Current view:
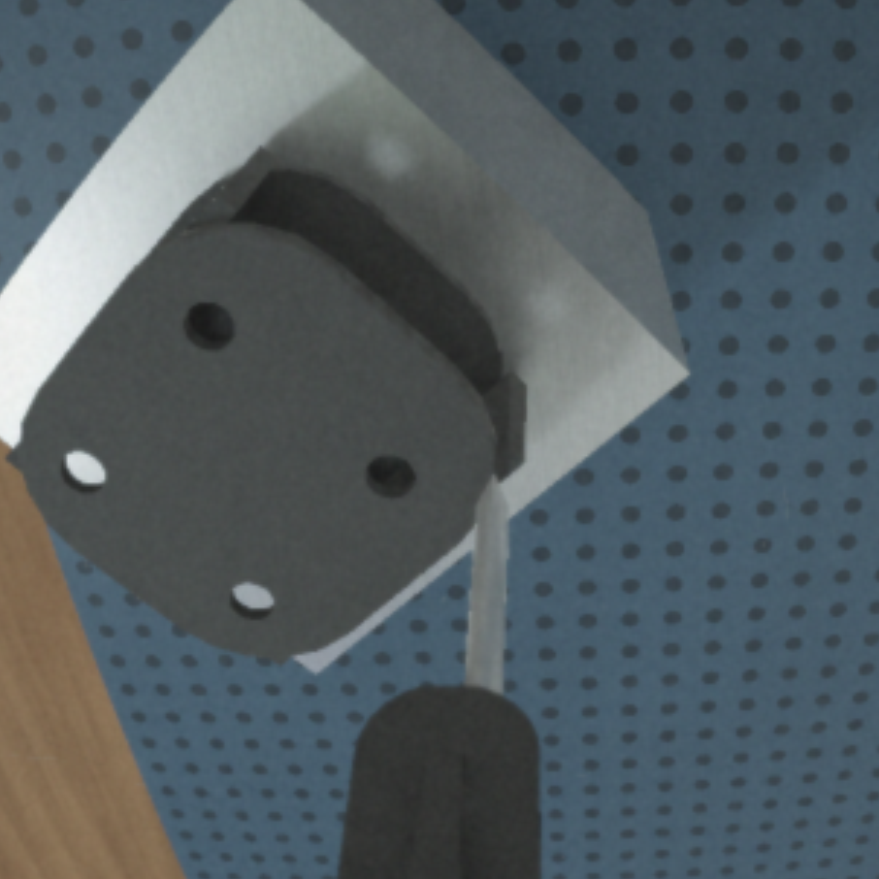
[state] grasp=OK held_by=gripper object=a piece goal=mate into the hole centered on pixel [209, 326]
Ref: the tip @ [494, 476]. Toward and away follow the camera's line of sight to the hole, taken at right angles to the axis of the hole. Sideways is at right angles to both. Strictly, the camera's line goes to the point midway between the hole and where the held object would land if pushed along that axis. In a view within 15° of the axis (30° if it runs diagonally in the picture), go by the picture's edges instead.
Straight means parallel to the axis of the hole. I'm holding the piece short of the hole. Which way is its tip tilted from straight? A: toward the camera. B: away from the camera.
A
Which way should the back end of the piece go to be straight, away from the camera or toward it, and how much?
Toward the camera, 7 degrees.
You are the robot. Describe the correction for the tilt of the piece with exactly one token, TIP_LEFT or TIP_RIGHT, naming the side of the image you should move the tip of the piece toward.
TIP_RIGHT
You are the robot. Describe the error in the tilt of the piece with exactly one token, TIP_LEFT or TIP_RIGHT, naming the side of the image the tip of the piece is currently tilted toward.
TIP_LEFT
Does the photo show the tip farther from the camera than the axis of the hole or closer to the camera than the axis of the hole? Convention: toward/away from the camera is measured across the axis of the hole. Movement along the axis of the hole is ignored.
farther
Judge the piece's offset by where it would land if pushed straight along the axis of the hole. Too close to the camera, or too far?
Too far.
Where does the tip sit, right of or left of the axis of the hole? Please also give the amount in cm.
right, 3.7 cm
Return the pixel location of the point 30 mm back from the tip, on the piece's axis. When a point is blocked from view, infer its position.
[484, 668]
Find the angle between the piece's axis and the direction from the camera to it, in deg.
39°
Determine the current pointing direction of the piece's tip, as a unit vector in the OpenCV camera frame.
[0.00, -0.66, 0.75]
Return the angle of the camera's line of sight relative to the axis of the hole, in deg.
30°
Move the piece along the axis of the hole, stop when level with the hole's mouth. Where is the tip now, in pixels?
[494, 476]
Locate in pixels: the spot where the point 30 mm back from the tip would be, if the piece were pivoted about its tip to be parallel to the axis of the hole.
[483, 642]
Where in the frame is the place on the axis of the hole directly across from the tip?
[208, 327]
